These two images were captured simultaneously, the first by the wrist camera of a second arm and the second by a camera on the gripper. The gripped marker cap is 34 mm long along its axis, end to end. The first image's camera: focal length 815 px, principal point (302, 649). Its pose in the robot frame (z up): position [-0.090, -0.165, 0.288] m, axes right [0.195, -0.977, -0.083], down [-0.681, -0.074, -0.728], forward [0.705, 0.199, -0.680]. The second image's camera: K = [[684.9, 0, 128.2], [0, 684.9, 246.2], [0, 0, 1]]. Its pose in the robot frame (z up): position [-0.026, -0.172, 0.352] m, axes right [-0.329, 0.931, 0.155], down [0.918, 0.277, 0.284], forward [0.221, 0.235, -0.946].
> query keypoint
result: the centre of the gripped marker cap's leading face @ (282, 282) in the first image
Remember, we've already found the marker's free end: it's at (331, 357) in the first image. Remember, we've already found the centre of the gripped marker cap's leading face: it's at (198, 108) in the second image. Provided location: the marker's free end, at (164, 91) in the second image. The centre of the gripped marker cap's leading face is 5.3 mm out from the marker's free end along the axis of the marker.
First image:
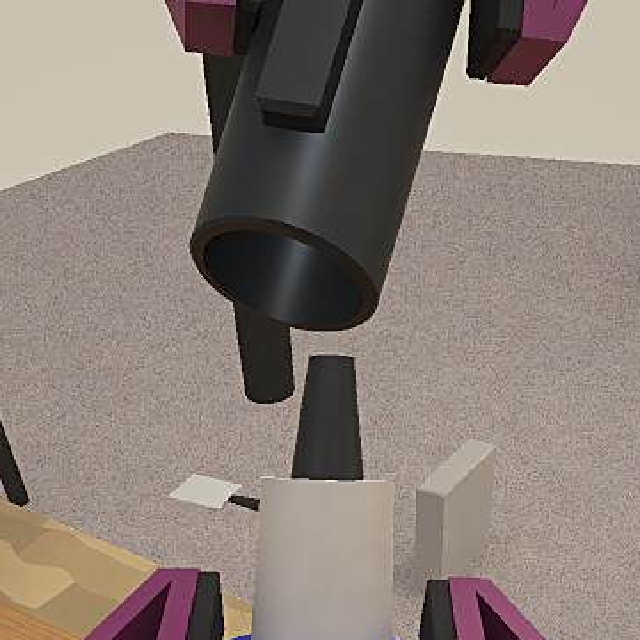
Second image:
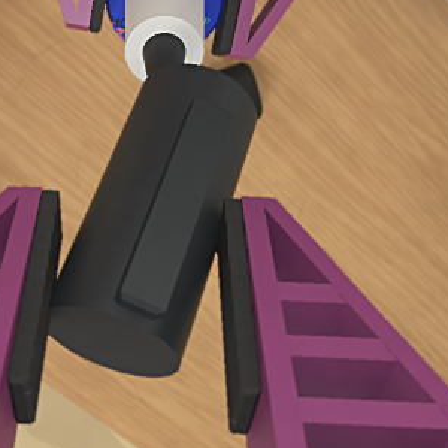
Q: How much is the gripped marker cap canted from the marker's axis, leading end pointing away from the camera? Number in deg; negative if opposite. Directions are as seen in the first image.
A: -16
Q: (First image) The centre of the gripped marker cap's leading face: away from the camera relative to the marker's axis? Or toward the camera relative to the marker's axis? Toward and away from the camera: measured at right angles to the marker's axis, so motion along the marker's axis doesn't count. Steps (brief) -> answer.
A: The first image: leading end at (282, 282), marker at (331, 357)
The second image: leading end at (198, 108), marker at (164, 91)
Let g be the gap along the axis, d the offset away from the first image's camera, and s the offset to the right in the first image
s ≈ -4.1 mm
In the first image it looks 5.5 mm out along the axis: 0.99 g - 0.13 d = 5.5
In the second image it looks 2.1 mm out along the axis: 0.55 g + 0.82 d - 0.16 s = 2.1
Solving: g = 5.3 mm, d = -1.8 mm
Answer: Toward
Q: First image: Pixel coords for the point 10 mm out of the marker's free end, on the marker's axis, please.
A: (336, 225)
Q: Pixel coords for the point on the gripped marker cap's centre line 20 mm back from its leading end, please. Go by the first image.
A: (351, 50)
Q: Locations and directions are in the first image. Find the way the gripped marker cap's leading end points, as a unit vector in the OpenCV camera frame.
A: [-0.27, 0.96, -0.06]
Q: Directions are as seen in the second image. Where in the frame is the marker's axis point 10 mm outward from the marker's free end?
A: (163, 136)
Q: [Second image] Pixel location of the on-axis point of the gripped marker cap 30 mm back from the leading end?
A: (120, 312)
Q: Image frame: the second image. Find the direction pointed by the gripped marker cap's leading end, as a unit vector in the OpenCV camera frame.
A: [0.32, -0.82, 0.48]
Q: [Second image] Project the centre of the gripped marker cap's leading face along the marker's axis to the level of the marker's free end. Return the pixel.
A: (196, 85)
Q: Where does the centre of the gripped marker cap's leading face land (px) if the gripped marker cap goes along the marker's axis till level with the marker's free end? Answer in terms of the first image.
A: (281, 353)
